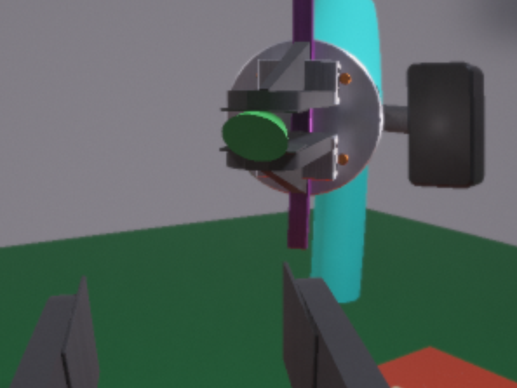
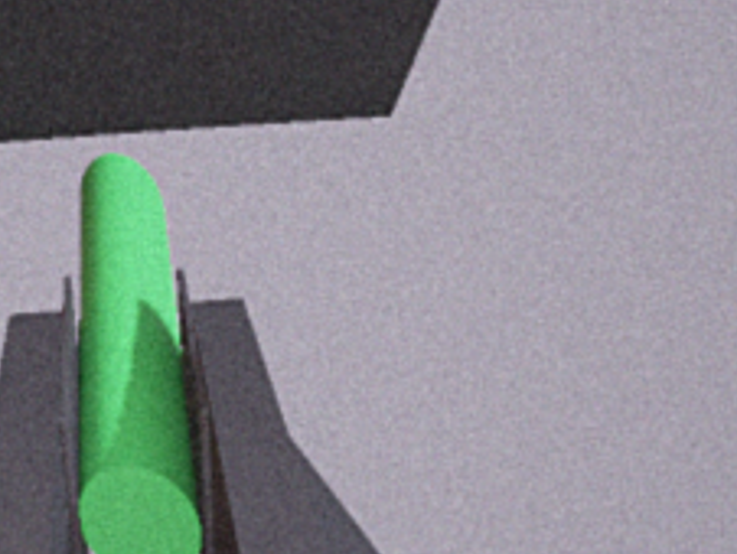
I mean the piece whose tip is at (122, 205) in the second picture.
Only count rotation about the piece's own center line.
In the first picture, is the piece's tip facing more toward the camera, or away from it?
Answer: toward
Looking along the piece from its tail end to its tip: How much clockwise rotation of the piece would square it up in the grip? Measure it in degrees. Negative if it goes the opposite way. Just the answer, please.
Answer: 15
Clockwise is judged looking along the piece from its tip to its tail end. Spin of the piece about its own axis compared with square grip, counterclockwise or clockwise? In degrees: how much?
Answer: clockwise, 15°
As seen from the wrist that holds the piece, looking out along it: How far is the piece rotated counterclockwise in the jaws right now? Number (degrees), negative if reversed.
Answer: 15
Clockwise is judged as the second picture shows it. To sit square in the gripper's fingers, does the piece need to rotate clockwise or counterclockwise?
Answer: clockwise
